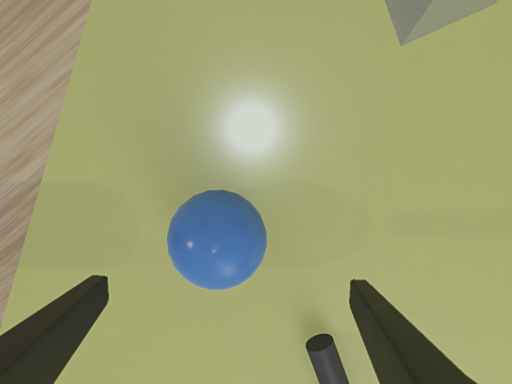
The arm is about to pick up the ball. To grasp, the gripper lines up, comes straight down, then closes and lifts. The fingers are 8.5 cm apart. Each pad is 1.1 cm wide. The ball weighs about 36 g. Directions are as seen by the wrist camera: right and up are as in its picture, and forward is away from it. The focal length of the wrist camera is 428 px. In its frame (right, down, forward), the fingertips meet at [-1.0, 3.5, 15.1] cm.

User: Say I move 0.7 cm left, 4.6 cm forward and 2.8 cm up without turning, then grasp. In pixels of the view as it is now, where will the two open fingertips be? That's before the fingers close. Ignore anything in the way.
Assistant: [126, 205] and [311, 208]

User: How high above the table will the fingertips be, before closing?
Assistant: 3.3 cm

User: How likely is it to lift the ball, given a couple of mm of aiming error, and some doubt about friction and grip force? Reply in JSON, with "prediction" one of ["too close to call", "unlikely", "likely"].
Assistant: {"prediction": "unlikely"}
